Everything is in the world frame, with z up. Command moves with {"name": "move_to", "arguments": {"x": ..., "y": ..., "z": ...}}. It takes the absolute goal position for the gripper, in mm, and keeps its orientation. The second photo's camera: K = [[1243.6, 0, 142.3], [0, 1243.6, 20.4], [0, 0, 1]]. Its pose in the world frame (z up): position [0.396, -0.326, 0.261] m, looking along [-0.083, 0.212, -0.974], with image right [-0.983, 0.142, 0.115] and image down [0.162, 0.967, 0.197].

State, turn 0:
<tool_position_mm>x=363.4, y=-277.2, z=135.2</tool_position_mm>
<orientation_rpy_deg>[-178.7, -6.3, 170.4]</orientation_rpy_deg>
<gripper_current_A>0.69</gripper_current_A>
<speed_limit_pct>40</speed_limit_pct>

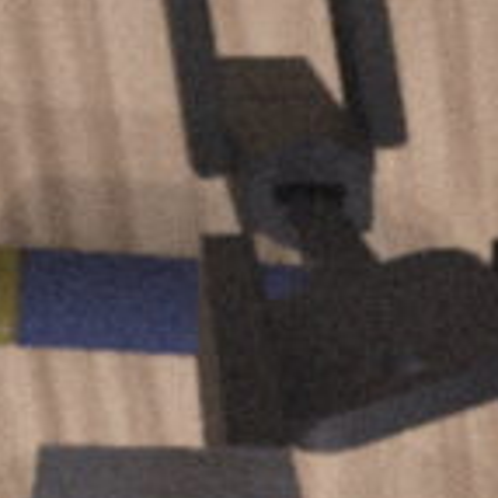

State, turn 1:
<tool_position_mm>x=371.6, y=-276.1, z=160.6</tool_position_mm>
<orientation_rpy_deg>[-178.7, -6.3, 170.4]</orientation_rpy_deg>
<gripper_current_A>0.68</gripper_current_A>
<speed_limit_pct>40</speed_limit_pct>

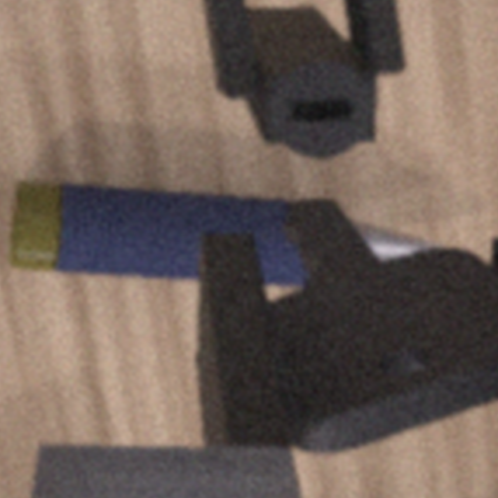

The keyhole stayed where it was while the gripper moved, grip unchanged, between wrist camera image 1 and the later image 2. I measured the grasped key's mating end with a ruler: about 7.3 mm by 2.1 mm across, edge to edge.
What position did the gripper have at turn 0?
x=363.4, y=-277.2, z=135.2
